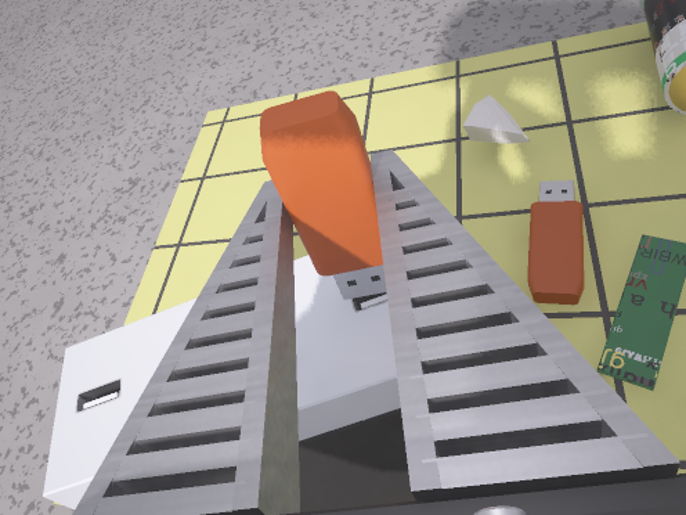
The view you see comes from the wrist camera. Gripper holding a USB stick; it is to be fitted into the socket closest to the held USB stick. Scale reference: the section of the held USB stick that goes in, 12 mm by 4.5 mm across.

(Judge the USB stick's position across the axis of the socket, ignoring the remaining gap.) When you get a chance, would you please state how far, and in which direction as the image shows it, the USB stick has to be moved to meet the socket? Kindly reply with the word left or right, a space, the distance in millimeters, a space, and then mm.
right 1 mm

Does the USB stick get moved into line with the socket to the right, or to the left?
right

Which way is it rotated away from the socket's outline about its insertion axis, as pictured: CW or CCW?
CW

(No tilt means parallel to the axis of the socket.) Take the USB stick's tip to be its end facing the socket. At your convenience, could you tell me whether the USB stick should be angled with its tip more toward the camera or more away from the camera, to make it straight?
Away

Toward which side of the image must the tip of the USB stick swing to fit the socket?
Right

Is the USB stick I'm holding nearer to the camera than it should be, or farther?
It's farther than it should be.

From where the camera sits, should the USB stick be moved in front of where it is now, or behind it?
in front

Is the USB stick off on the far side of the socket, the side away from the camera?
Yes
